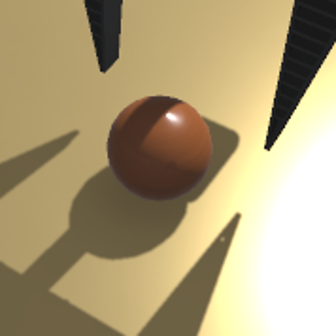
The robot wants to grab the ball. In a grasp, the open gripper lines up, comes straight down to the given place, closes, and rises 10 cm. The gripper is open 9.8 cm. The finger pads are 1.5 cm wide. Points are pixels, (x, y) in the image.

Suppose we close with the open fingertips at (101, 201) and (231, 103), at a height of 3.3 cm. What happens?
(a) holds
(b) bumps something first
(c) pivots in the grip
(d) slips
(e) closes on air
a
